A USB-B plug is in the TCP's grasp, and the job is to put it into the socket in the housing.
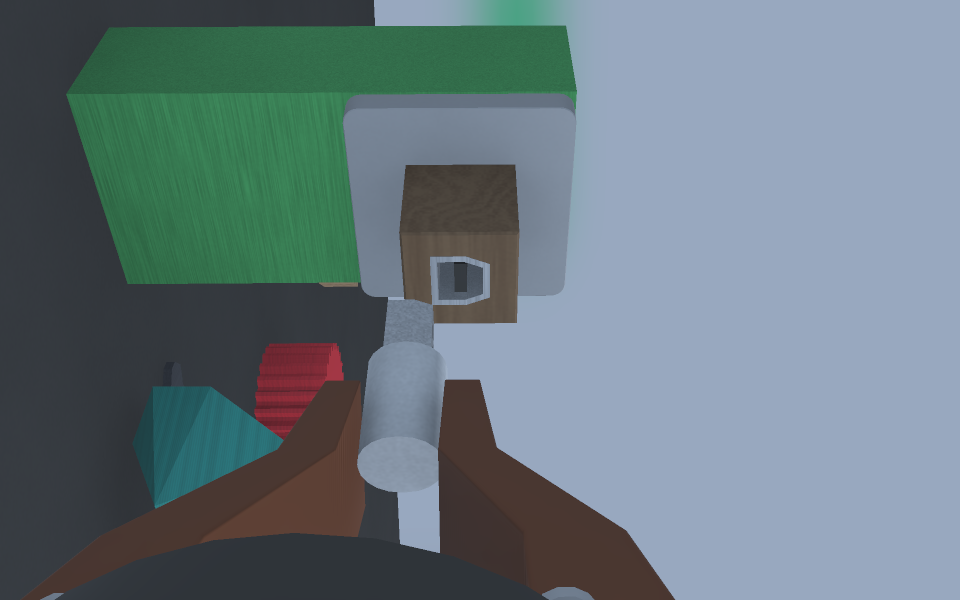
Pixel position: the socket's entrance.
(460,281)
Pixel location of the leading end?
(411,316)
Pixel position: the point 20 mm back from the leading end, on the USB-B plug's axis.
(405,405)
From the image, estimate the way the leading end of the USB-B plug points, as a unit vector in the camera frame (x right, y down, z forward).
[-0.01, -0.65, 0.76]
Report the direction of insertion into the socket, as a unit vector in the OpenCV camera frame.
[-0.01, -0.66, 0.75]
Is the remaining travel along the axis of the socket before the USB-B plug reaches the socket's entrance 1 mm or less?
no
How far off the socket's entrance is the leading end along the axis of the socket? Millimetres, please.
10 mm
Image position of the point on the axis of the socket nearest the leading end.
(459,318)
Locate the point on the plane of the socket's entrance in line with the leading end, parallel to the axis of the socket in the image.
(414,279)
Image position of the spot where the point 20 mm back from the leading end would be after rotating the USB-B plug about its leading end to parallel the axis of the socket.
(405,406)
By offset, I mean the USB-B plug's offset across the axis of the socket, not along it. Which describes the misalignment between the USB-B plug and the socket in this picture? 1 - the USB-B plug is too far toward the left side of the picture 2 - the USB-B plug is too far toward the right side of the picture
1
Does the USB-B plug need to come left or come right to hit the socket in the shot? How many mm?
Right, 8 mm
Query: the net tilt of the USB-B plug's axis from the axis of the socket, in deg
1
